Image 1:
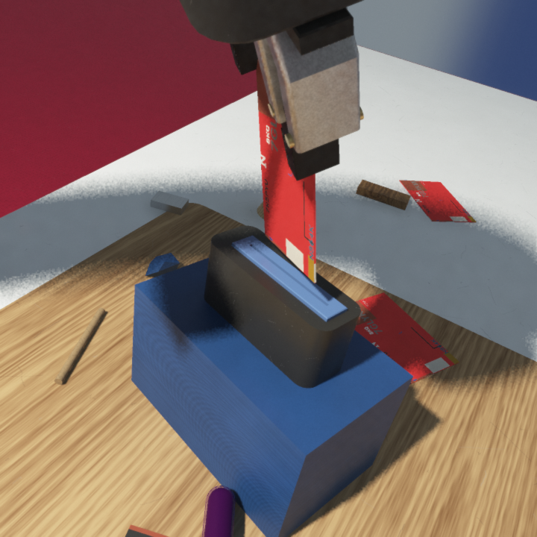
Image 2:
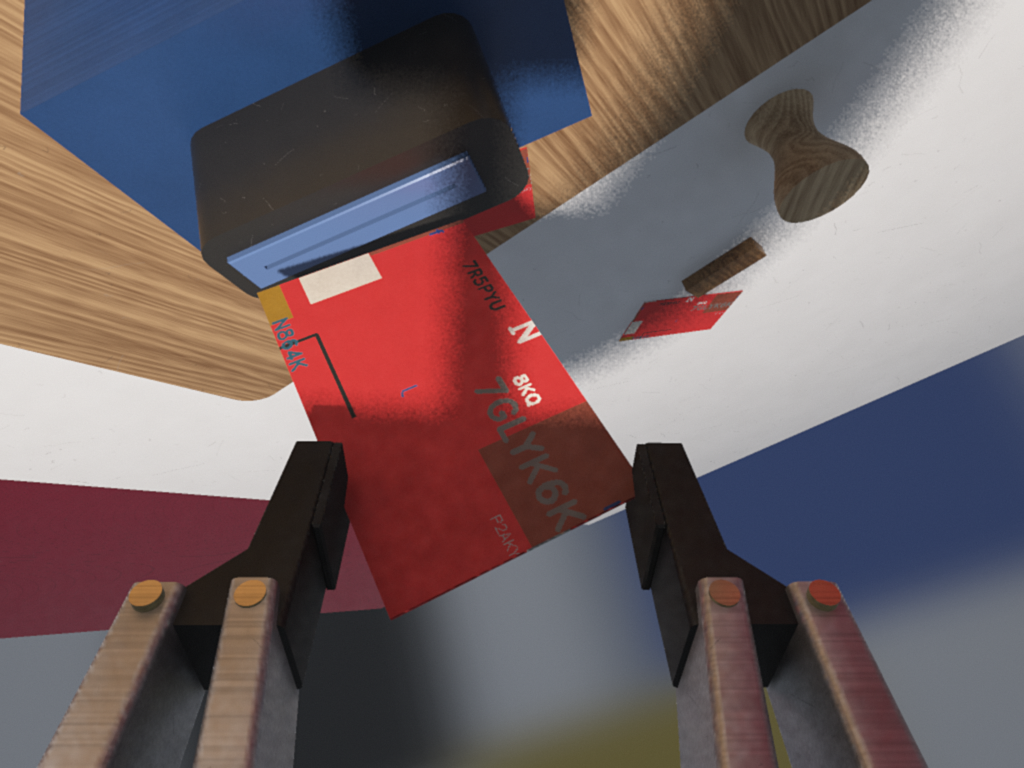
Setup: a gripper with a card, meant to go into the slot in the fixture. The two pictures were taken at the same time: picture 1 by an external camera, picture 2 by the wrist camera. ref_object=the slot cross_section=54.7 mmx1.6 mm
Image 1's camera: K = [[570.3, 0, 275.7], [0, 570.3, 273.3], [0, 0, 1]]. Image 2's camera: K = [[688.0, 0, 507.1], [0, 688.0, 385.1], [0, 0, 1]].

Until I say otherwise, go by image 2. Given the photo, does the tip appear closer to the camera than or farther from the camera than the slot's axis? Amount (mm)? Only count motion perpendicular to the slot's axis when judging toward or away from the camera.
closer, 1.5 mm

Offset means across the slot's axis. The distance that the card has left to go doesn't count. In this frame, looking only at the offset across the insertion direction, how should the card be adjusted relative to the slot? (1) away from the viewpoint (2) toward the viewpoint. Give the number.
1

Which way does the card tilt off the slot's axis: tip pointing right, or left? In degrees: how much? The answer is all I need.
left, 11°

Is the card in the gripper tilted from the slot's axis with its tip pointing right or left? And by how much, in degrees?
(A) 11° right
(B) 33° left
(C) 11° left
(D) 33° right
C

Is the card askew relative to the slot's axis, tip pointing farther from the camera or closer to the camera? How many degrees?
farther, 8°

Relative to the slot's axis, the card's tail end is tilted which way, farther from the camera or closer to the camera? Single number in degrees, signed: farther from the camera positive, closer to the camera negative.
-8

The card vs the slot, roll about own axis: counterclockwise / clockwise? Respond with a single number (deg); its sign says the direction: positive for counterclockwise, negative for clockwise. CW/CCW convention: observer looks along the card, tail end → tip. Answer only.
-19

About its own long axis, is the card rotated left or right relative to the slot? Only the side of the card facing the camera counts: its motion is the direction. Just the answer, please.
right
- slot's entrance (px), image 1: (287, 273)
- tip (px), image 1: (288, 257)
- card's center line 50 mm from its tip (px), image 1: (285, 154)
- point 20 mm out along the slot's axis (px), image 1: (295, 239)
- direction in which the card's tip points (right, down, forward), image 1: [0.04, 0.87, 0.50]
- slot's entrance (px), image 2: (358, 227)
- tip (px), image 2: (363, 255)
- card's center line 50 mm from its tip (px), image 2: (446, 406)
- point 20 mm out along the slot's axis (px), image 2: (372, 291)
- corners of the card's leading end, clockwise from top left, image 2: (262, 290), (457, 220), (457, 223), (263, 292)
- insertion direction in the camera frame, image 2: [-0.27, -0.87, 0.41]
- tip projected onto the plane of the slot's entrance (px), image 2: (356, 224)
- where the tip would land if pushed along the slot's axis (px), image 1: (284, 274)

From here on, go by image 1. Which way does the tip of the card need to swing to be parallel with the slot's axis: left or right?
left

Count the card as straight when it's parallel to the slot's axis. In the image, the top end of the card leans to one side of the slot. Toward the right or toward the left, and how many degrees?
Toward the left, 13°

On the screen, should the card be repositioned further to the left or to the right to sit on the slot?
It should be repositioned further to the right.

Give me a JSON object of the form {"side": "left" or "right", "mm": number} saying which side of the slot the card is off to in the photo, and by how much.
{"side": "left", "mm": 1.2}
